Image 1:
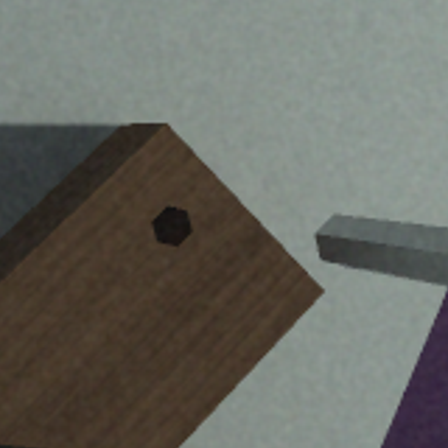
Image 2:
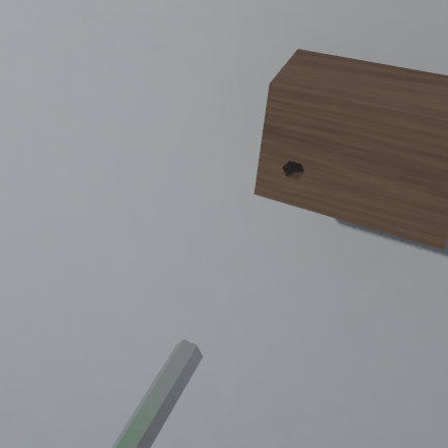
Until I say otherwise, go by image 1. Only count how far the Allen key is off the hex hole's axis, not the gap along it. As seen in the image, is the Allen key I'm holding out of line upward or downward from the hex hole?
upward
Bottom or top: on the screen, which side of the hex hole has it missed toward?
top
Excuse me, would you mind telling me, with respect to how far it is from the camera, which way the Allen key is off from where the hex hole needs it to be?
Too near the camera
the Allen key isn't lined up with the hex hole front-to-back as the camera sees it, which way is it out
forward, toward the camera
